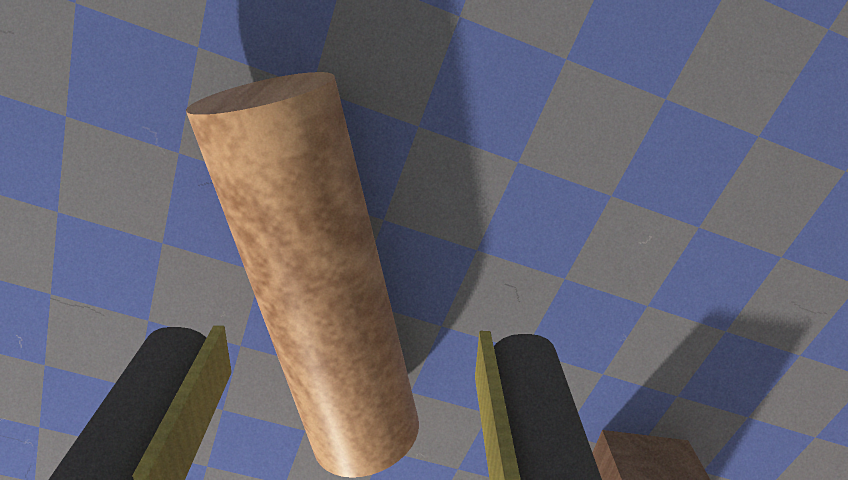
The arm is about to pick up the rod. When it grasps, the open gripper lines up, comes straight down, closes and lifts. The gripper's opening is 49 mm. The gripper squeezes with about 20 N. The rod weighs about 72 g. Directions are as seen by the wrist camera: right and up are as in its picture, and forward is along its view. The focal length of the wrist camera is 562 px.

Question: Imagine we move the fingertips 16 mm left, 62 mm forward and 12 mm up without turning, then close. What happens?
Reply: It's held firmly, and lifts cleanly.

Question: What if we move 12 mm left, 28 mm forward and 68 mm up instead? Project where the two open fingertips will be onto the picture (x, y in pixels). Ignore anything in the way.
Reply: (219, 50) and (418, 57)

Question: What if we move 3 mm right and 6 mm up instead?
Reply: (244, 320) and (492, 325)

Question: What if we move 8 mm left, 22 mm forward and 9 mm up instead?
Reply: (226, 293) and (434, 298)
